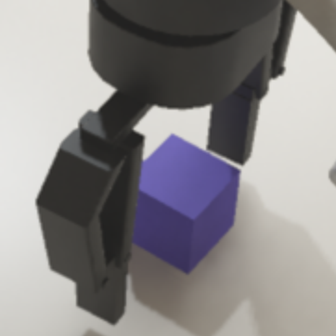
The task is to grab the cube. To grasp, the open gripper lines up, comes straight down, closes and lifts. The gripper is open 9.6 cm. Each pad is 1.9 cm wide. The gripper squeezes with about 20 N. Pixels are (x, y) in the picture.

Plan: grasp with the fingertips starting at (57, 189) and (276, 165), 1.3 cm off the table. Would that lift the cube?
No
